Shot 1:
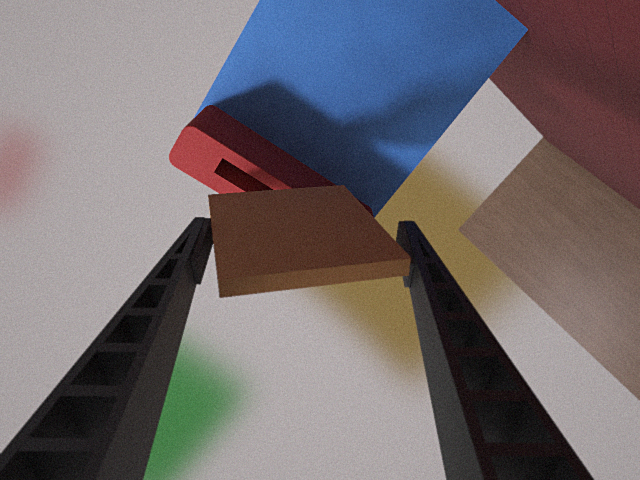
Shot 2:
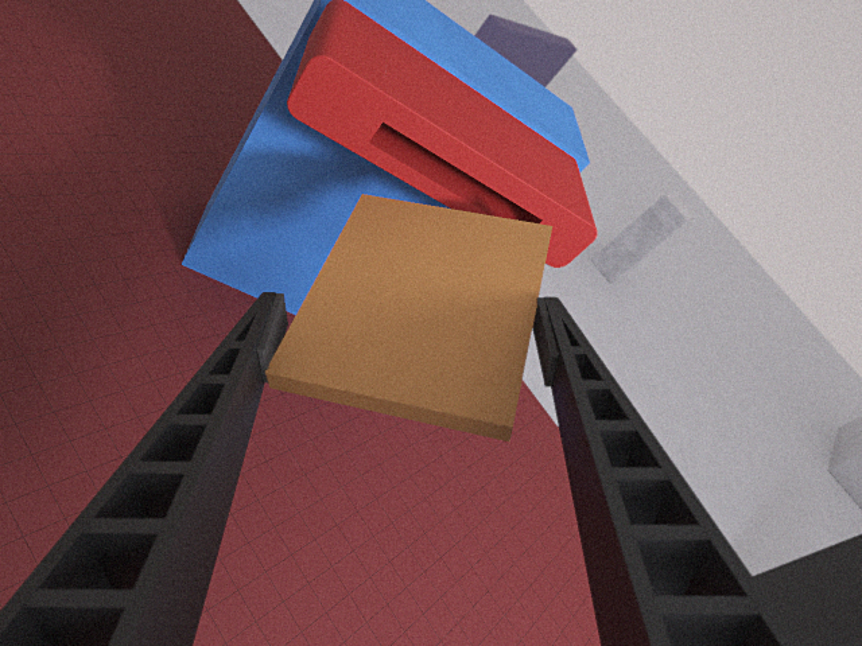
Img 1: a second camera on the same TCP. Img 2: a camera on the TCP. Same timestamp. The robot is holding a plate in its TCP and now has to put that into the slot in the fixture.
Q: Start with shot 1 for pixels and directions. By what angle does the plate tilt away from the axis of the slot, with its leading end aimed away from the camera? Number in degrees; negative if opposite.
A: +5
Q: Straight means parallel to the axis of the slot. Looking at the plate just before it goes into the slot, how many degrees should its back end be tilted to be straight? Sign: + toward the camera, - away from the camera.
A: -5°
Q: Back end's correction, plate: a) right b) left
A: b
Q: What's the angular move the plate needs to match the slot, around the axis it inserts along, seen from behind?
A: 33 degrees clockwise
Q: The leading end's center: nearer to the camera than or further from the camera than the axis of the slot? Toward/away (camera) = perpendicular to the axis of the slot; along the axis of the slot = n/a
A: Nearer
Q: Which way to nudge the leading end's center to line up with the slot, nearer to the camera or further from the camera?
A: Further
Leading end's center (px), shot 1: (278, 196)
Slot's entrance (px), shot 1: (276, 201)
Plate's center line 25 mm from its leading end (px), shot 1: (288, 216)
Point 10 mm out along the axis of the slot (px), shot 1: (274, 209)
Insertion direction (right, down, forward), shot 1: [0.00, -0.46, 0.89]
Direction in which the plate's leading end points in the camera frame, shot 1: [-0.25, -0.42, 0.87]
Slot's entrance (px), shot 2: (460, 183)
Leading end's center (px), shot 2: (454, 217)
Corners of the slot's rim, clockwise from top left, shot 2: (382, 121), (542, 220), (526, 236), (368, 142)
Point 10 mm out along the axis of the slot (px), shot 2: (460, 200)
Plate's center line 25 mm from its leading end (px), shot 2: (436, 267)
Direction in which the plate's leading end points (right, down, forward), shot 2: [0.25, -0.72, 0.65]
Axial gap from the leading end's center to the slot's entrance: 10.0 mm
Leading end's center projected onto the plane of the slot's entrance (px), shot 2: (454, 200)
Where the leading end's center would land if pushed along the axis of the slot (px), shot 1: (279, 188)
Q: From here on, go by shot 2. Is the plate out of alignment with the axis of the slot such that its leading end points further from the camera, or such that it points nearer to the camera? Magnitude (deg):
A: 1° nearer
